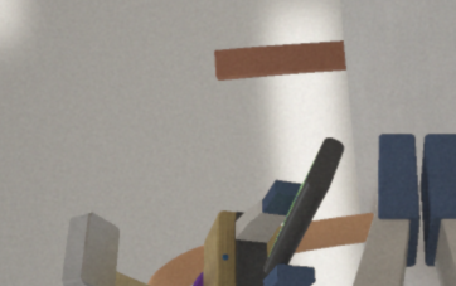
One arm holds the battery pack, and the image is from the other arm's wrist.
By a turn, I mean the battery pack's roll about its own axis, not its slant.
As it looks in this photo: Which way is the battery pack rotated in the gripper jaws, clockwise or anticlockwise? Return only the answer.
clockwise
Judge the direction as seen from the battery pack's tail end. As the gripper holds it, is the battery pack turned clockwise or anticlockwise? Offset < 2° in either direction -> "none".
anticlockwise
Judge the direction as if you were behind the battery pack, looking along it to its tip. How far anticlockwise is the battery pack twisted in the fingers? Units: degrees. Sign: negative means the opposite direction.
25
